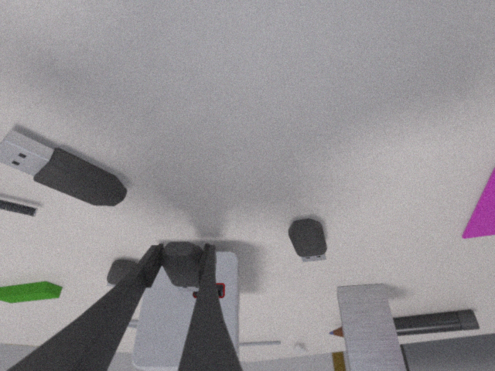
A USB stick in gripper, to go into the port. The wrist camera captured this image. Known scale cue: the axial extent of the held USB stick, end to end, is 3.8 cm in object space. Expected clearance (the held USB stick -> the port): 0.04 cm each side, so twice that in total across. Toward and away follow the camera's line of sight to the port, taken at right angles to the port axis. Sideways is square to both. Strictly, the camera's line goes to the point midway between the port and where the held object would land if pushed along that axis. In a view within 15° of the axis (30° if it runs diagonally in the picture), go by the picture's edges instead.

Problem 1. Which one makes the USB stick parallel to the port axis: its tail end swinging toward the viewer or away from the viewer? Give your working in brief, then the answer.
If it were straight, the USB stick would be seen about 19° from end-on
It's seen about 20° from end-on
Its tail end leans 20 - 19 = 1° away from the viewer, so its tip points toward the viewer
Final answer: toward
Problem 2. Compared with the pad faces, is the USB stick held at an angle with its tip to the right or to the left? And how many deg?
0 degrees
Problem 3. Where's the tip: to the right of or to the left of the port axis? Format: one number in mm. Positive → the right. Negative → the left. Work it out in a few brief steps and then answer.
Tip at (193, 286), port at (209, 290)
Gap along the axis ≈ 4.8 mm
Pushed straight in, it lands at (194, 289)
Its miss has a component of 12.9 px to the left
Scale that way ≈ 2.3 px/mm
Offset = 12.9 / 2.3 = 5.6 mm
Final answer: -5.6
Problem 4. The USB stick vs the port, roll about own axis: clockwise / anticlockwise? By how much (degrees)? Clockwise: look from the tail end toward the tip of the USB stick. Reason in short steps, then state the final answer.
Across its tip, its midline runs from (179, 286) to (207, 286)
Matched to the port, that would run from (179, 286) to (207, 286)
So it's rolled about 0°
Final answer: 0 degrees
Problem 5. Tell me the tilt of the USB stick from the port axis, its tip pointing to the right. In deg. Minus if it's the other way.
-1
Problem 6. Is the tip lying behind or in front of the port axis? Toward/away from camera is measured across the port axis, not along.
behind
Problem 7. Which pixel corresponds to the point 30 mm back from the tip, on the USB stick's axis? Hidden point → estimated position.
(182, 258)
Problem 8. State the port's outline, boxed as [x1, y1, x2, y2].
[194, 284, 223, 296]
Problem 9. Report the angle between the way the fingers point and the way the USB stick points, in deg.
52 degrees
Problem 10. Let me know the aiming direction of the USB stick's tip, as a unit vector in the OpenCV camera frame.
[0.00, 0.60, 0.80]
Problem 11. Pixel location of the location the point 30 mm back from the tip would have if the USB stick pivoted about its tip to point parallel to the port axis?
(182, 261)
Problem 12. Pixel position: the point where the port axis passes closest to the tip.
(208, 287)
